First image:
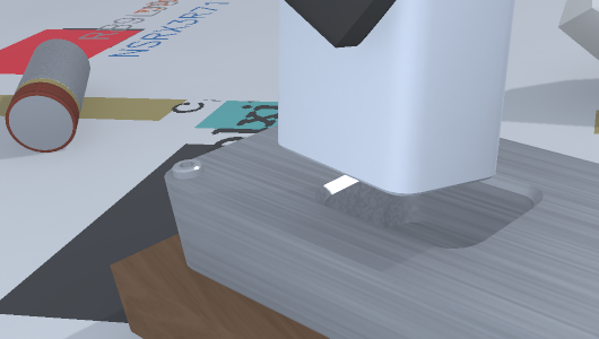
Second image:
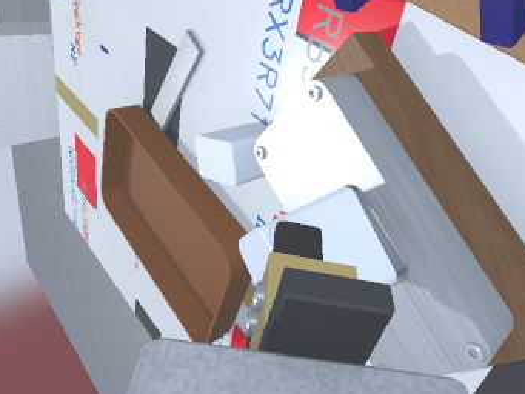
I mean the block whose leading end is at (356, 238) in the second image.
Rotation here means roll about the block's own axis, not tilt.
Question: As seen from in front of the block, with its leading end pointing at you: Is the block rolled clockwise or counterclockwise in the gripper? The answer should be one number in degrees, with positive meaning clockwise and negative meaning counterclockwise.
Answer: -32
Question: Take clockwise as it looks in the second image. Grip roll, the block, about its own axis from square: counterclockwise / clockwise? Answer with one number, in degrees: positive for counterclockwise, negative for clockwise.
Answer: -32
